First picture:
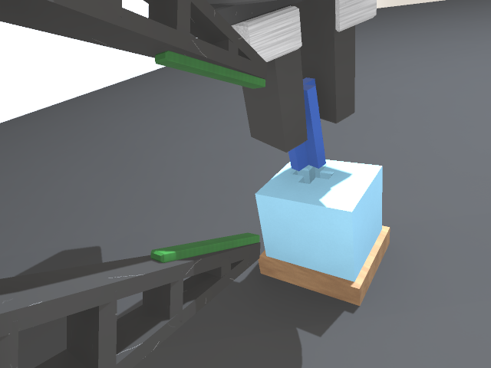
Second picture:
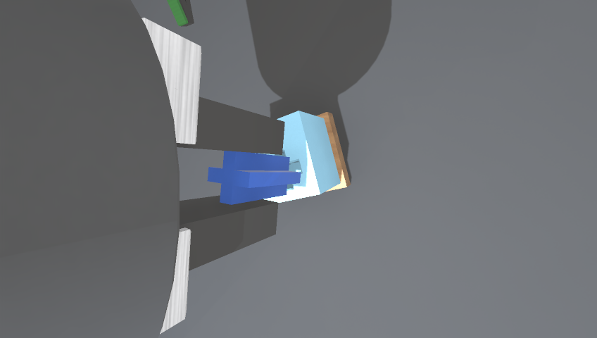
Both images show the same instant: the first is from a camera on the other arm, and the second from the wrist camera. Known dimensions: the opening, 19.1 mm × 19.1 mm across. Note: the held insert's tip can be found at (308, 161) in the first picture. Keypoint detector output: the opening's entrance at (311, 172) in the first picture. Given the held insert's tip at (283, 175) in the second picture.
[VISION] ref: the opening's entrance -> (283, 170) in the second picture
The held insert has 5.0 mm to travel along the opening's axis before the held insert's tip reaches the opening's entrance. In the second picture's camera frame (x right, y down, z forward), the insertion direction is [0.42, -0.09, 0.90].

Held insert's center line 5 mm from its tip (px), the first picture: (306, 152)
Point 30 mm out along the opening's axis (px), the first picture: (306, 114)
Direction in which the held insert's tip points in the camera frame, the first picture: [0.23, 0.82, 0.52]
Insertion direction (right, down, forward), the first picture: [0.17, 0.87, 0.46]
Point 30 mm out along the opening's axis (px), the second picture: (246, 178)
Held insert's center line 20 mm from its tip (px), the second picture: (259, 176)
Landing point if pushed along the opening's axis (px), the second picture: (288, 174)
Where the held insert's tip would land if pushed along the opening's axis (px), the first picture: (309, 170)

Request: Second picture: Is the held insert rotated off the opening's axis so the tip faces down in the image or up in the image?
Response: Down

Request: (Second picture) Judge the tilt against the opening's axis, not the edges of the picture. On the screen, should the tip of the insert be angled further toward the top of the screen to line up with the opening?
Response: Yes

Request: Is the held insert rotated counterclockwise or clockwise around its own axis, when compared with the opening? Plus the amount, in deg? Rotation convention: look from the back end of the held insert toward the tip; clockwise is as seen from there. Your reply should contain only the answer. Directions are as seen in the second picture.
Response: 19° clockwise

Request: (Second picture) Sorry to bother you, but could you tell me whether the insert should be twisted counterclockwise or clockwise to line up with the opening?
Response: Counterclockwise

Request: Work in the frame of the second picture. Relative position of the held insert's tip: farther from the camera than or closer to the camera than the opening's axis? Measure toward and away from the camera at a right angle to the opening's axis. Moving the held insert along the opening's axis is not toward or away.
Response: Closer

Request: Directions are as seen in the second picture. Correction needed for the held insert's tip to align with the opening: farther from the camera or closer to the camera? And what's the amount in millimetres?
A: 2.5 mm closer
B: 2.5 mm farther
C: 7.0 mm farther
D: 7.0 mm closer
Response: B

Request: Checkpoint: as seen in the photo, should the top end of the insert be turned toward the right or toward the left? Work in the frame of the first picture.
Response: right

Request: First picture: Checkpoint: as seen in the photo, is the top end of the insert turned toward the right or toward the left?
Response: left
